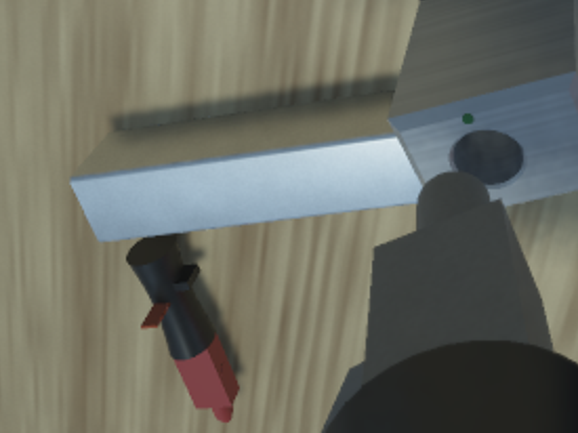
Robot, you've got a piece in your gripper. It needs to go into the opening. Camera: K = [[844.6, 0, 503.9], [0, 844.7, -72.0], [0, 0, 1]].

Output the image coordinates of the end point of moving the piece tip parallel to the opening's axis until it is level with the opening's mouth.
(466, 114)

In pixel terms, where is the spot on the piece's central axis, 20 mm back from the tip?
(460, 288)

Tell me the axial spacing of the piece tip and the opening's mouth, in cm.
2.00 cm

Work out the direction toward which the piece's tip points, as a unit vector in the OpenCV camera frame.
[-0.10, -0.21, 0.97]

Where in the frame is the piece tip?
(453, 202)

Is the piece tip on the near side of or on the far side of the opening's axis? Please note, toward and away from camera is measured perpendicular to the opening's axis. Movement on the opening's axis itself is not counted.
Near side

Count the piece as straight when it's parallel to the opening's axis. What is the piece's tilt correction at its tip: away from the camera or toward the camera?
The tip needs 16° toward the camera.

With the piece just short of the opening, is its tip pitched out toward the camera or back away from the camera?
Back away from the camera

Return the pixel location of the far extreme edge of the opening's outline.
(484, 186)

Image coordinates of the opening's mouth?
(487, 160)

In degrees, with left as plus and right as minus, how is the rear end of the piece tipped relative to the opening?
-7°

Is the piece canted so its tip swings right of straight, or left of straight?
Left

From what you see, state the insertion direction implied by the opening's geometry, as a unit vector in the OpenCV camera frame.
[0.06, -0.45, 0.89]

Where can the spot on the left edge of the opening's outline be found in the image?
(452, 155)

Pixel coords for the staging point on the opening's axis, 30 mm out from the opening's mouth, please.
(471, 308)
